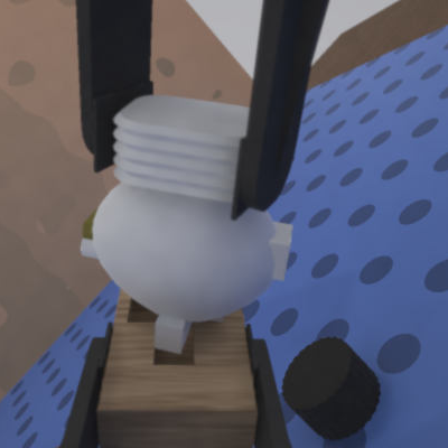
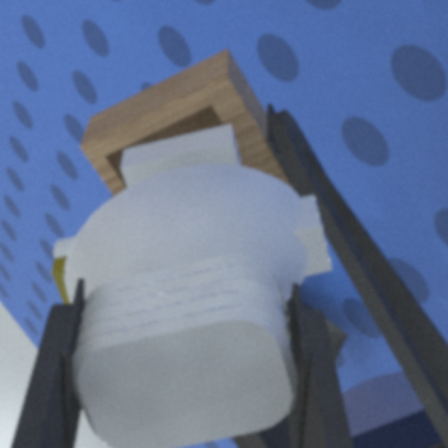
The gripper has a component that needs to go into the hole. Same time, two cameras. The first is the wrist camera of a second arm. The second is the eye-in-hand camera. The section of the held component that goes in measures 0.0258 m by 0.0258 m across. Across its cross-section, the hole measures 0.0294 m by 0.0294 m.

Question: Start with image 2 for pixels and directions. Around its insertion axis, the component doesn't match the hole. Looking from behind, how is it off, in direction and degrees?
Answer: Clockwise by 14°
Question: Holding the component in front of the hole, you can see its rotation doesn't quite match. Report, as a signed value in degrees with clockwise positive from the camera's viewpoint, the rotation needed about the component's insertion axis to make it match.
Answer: -14 degrees
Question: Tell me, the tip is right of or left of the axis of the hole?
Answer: Right
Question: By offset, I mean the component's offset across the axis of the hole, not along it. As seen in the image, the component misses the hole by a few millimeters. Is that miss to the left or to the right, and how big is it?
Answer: To the right, 1.1 mm
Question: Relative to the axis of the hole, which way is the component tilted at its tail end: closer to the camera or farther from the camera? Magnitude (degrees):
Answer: Closer, 1°
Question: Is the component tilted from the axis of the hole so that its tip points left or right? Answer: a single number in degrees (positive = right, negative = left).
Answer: -2
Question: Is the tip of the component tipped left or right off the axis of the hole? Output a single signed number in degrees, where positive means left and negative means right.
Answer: +2
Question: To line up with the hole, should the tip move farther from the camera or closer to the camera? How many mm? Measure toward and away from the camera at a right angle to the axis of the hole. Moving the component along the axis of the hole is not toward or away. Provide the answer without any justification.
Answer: Farther, 0.8 mm
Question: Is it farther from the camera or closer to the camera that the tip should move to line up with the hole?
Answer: Farther
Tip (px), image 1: x=179, y=322
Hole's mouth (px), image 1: x=174, y=327
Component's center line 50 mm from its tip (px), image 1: x=190, y=171
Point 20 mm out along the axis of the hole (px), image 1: x=175, y=273
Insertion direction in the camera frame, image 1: [-0.04, 0.89, 0.45]
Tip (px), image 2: x=192, y=180
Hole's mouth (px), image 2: x=187, y=178
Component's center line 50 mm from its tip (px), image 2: x=187, y=325
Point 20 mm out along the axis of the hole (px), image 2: x=182, y=227
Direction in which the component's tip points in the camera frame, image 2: [-0.02, -0.35, 0.94]
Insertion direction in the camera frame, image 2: [0.02, -0.37, 0.93]
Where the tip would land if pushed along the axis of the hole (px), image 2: x=192, y=175
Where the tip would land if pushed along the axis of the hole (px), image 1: x=179, y=327
